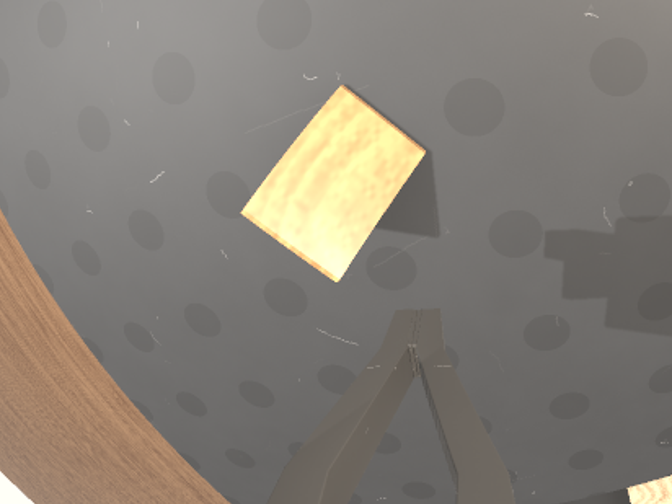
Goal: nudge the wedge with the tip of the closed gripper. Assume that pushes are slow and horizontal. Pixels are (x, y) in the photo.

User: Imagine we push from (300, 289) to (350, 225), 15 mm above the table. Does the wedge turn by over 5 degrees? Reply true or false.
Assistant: true
